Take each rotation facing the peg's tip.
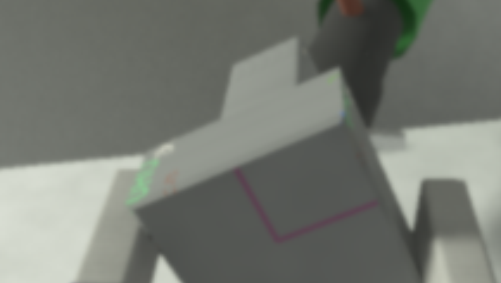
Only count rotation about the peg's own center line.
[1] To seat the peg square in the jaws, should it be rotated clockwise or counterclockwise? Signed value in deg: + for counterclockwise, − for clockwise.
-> 27
